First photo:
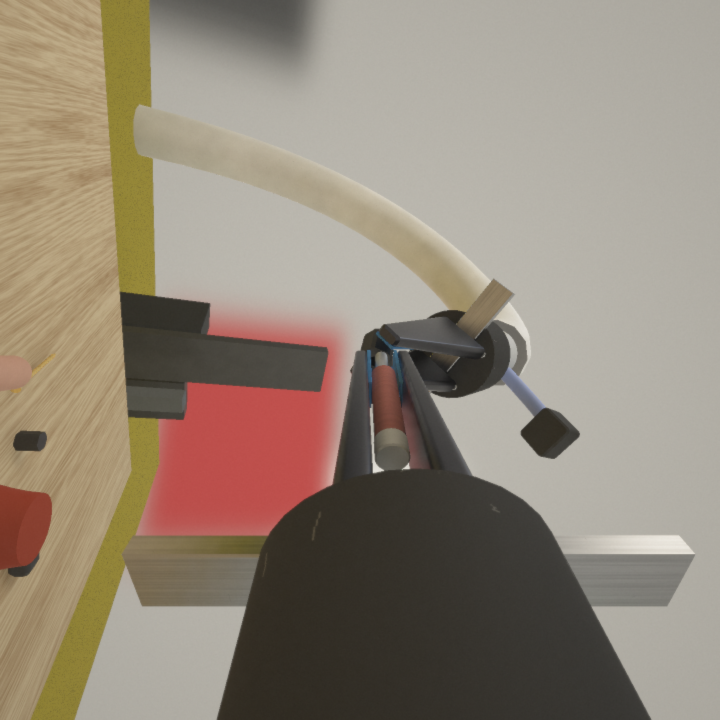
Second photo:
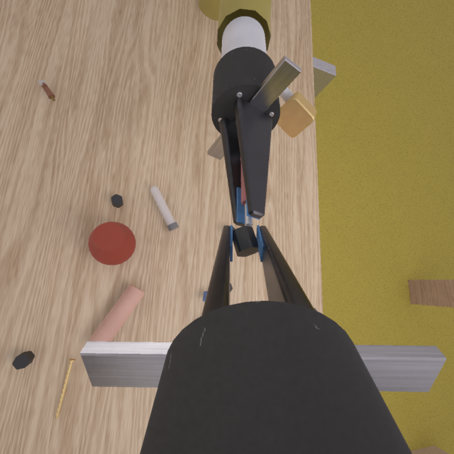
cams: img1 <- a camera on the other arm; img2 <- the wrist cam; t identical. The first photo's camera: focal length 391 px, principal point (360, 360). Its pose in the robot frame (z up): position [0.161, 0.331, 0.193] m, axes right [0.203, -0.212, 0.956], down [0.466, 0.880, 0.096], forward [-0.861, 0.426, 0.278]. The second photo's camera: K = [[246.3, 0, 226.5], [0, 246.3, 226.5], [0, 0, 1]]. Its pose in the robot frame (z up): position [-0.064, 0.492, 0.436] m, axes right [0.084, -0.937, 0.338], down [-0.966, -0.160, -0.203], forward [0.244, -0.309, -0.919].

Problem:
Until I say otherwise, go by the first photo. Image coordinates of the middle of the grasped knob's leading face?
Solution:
(374, 361)
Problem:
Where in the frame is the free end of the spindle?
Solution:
(380, 356)
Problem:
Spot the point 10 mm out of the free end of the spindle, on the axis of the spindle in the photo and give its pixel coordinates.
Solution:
(380, 348)
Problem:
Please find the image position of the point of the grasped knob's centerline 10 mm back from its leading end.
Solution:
(377, 350)
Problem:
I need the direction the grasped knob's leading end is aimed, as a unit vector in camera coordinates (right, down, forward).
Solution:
[-0.16, 0.61, -0.78]
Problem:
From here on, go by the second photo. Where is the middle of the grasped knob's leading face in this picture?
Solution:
(241, 231)
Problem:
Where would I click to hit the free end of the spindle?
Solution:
(249, 226)
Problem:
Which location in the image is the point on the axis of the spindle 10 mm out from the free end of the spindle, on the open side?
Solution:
(249, 238)
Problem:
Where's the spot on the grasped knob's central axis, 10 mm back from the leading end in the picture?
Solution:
(245, 242)
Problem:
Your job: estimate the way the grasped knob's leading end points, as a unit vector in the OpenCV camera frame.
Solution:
[-0.25, -0.86, 0.43]
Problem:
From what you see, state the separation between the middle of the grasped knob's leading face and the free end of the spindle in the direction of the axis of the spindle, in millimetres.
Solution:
4.1
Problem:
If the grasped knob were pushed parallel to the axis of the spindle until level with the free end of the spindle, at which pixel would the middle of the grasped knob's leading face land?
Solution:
(241, 226)
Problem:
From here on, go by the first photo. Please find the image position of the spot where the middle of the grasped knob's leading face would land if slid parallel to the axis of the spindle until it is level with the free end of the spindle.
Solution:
(375, 364)
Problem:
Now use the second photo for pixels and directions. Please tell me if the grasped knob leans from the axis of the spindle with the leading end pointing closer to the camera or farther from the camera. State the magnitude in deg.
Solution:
0.0 degrees
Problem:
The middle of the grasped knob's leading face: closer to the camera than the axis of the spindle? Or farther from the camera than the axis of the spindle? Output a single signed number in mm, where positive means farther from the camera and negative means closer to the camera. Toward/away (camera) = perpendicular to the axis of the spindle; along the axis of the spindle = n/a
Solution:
-0.7
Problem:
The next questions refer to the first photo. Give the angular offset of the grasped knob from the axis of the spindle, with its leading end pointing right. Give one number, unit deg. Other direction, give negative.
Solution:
-10.4
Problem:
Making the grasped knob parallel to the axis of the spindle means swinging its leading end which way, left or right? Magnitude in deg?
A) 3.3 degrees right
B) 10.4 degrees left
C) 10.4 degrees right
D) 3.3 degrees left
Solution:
C
